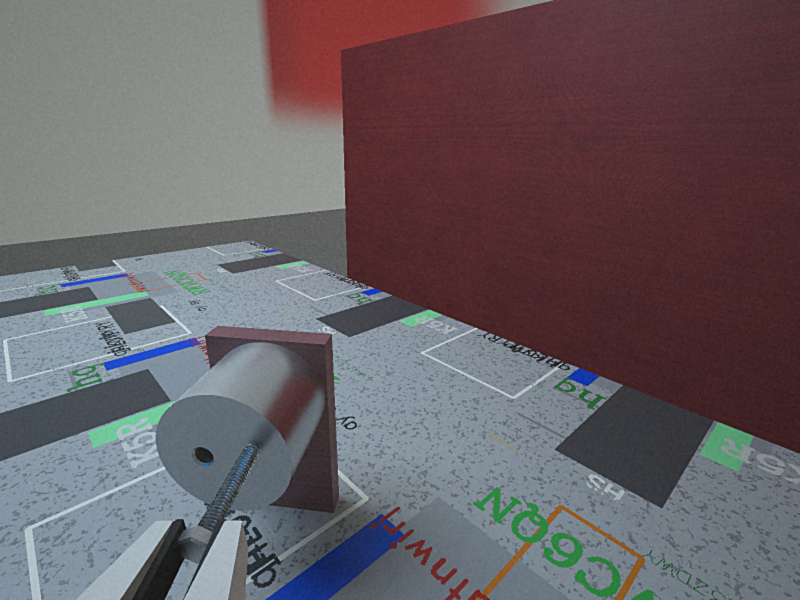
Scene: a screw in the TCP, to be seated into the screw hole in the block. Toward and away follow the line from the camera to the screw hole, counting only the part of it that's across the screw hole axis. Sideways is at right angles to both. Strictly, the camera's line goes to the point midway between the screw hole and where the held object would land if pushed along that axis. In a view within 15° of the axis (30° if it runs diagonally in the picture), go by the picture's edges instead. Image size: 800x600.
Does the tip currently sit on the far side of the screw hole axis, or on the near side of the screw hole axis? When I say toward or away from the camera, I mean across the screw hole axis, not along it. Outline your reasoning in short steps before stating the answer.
Tip at (252, 450), screw hole at (202, 456)
Gap along the axis ≈ 1.9 mm
Pushed straight in, it lands at (254, 447)
Its miss has a component of 36.6 px to the near side
Scale that way ≈ 2.09 px/mm
Offset = 36.6 / 2.09 = 17.5 mm
So: Near side
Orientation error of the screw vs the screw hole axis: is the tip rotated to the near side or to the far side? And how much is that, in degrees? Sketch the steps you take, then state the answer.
Tip at (252, 450)
30 mm back along its center line: (207, 529)
If it were straight, that would be at (203, 523)
The difference has a component of 2.7 px to the far side
At about 2.44 px/mm, that's 2.7 / 2.44 = 1.1 mm
Its back end leans asin(1.1 / 30) = 2° that way, so its tip points to the near side
So: 2° to the near side
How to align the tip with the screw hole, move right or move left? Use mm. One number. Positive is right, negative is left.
-12.7
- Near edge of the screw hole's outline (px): (206, 451)
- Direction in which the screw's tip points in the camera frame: [0.10, -0.41, 0.91]
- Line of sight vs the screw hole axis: 51°
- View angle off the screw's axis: 50°
